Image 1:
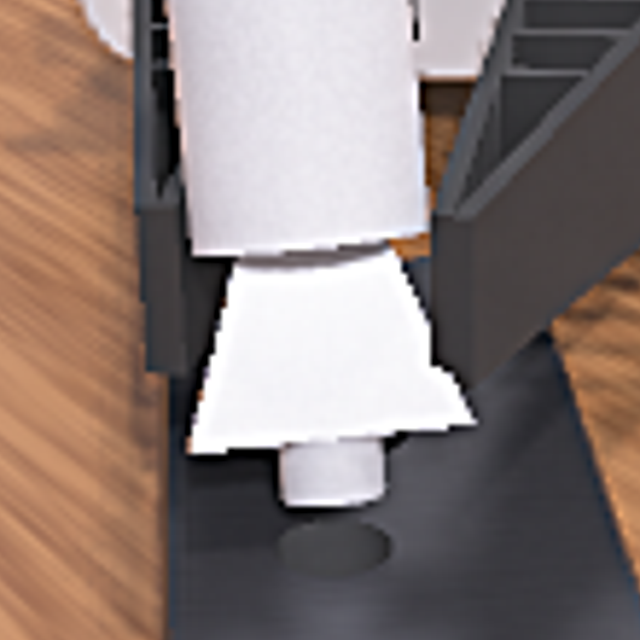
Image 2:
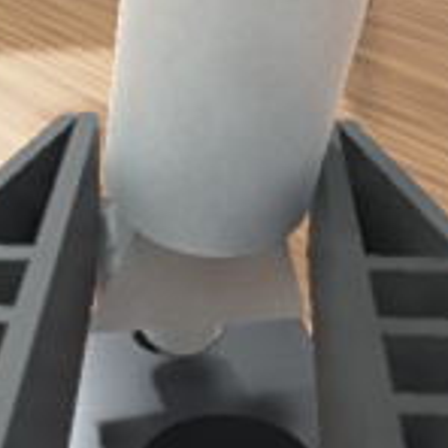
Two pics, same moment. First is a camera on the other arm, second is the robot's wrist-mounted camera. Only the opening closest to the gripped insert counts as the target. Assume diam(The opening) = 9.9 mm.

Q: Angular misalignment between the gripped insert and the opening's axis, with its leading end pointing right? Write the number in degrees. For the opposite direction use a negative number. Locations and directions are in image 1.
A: 4
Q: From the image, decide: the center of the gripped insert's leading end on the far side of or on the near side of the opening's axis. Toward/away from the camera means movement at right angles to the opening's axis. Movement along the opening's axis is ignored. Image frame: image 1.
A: Far side
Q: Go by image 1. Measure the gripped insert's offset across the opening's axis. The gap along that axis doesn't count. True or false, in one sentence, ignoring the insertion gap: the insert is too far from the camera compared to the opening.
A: True, it is too far from the camera.
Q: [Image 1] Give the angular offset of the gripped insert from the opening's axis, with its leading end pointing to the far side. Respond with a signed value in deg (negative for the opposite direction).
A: -18
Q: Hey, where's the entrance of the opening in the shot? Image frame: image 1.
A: [334, 547]
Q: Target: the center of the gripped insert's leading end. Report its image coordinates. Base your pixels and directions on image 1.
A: [334, 498]
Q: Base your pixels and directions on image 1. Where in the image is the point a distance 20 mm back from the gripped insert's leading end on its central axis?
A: [312, 255]
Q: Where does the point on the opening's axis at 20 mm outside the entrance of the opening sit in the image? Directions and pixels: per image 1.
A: [328, 323]
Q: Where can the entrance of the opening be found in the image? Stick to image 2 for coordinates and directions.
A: [176, 330]
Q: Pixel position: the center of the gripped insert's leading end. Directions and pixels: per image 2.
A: [180, 323]
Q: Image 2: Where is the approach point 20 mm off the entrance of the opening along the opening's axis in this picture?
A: [178, 164]
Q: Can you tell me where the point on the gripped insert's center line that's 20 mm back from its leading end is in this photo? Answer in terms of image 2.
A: [206, 188]
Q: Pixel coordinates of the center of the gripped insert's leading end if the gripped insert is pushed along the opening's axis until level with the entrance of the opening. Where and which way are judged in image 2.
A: [180, 346]
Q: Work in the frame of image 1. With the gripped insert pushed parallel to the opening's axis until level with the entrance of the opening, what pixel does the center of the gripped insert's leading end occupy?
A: [335, 530]
